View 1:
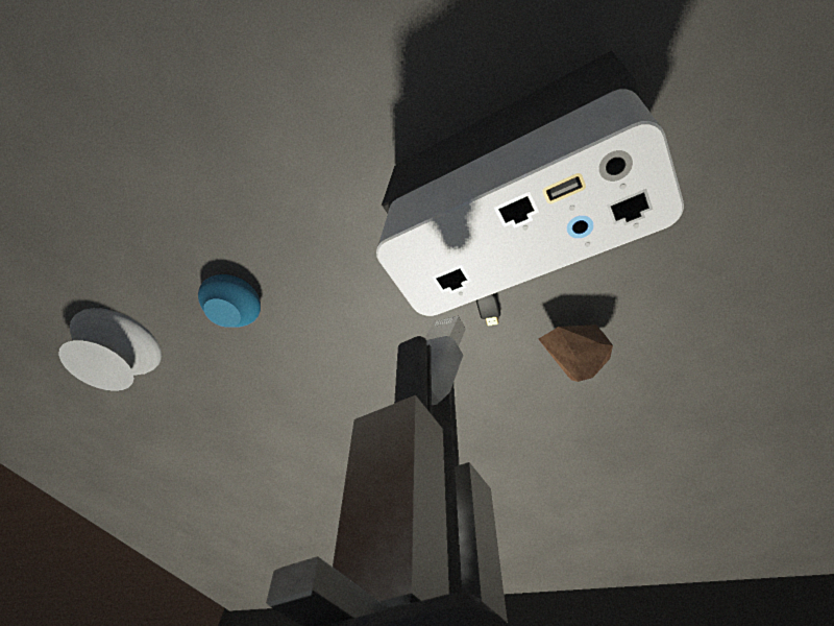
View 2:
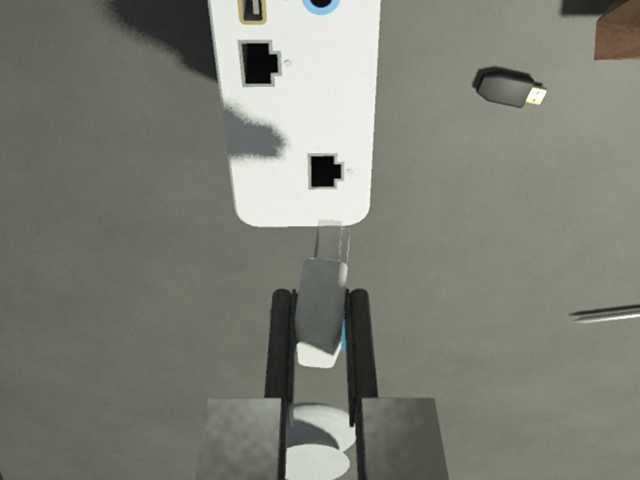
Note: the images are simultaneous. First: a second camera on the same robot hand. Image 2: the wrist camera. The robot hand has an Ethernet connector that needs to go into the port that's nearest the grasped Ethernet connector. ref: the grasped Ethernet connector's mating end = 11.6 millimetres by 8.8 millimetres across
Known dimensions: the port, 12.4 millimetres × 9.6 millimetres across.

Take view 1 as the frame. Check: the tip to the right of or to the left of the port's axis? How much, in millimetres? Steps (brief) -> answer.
Tip at [449, 324], port at [451, 279]
Gap along the axis ≈ 27.7 mm
Pushed straight in, it lands at [452, 282]
Its miss has a component of 1.8 px right
Scale that way ≈ 2.32 px/mm
Offset = 1.8 / 2.32 = 0.8 mm
Answer: Right, 0.8 mm
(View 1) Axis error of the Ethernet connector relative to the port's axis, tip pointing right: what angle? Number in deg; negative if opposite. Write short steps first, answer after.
Tip at [449, 324]
20 mm back along its center line: [434, 359]
If it were straight, that would be at [446, 361]
The difference has a component of 12.5 px left
At about 2.78 px/mm, that's 12.5 / 2.78 = 4.5 mm
Its tail end leans asin(4.5 / 20) = 13° that way, so its tip points right
Answer: +13
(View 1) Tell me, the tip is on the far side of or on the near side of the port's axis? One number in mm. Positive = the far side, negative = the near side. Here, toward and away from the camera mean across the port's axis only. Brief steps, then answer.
View 1: tip at [449, 324], port at [451, 279]
View 2: tip at [330, 231], port at [322, 171]
Let g be the gap along the axis, d the offset away from view 1's camera, and s the offset to the right in view 1
s ≈ 0.8 mm
In view 1 it looks 17.7 mm out along the axis: 0.59 g + 0.81 d = 17.7
In view 2 it looks 1.9 mm across the axis (right is positive): 0.84 d + 0.54 s = 1.9
Solving: g = 27.6 mm, d = 1.7 mm
Answer: +1.7
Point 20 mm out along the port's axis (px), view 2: [323, 213]
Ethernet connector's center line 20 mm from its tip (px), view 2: [323, 292]
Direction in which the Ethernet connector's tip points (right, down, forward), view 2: [0.10, -0.81, 0.58]
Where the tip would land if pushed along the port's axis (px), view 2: [328, 172]
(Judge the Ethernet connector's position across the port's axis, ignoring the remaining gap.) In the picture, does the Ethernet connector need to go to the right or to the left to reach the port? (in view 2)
It needs to go to the left.
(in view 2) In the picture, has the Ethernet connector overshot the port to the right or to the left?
It has overshot to the right.
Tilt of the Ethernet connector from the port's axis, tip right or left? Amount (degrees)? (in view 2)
Right, 7°
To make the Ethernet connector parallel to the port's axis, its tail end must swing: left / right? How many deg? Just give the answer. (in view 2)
Right, 7°
